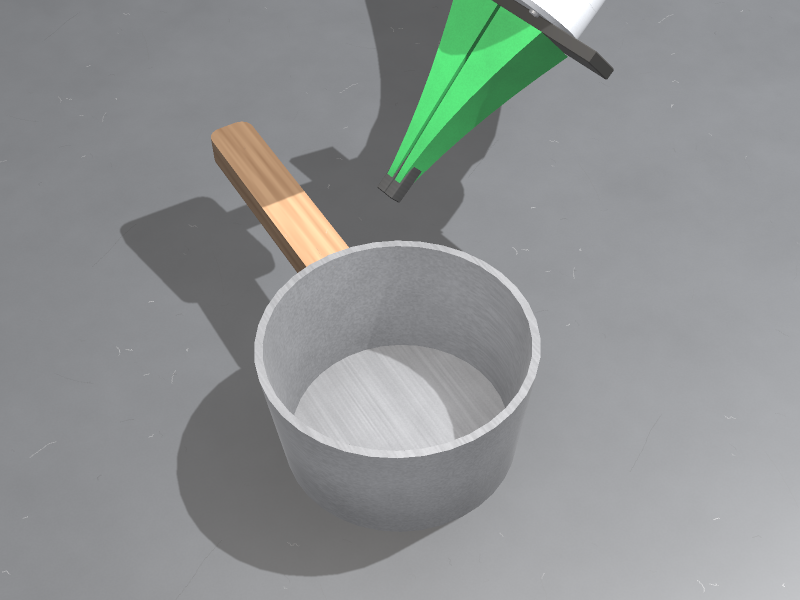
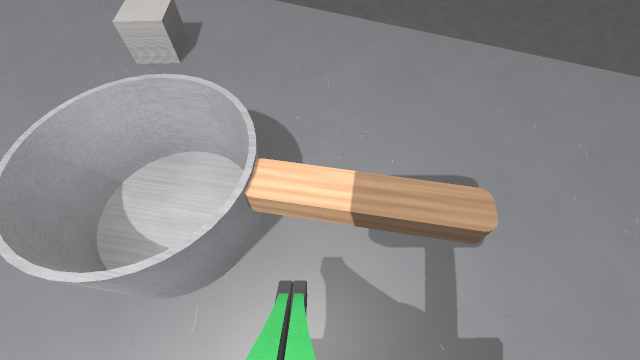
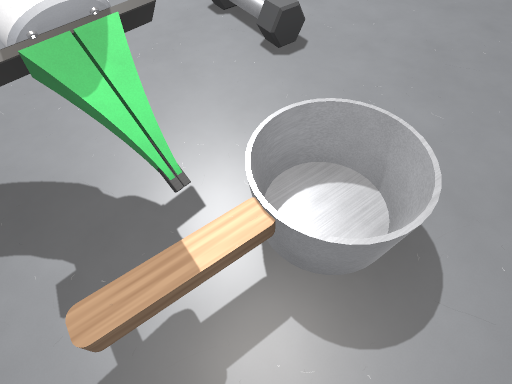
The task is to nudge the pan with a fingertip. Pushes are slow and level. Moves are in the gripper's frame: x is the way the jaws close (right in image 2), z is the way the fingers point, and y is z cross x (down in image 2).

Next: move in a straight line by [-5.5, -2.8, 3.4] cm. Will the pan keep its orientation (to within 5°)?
Yes.

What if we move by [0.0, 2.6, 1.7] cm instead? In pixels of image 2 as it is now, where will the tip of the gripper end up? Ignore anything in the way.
[297, 312]

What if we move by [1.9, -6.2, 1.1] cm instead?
[343, 127]
